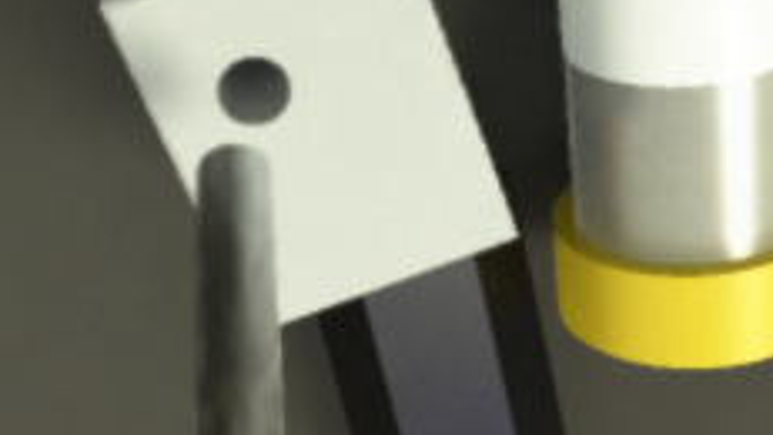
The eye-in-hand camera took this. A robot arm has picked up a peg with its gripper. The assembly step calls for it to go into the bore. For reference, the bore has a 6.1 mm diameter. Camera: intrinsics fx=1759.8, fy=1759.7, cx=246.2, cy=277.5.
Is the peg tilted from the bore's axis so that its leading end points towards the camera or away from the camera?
towards
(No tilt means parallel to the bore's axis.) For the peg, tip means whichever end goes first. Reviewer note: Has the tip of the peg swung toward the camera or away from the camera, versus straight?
The tip has swung 14° toward the camera.
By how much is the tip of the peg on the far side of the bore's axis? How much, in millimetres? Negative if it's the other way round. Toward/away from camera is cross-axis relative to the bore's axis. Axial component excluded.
2.6
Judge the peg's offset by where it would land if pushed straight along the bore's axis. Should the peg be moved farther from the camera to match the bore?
No
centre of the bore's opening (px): x=254, y=91
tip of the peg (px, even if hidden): x=234, y=169
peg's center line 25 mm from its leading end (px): x=239, y=404
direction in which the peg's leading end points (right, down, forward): [-0.02, -0.67, 0.74]
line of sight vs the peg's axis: 39 degrees
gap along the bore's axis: 9.2 mm
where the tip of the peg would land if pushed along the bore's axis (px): x=231, y=122
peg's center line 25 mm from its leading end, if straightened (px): x=242, y=332
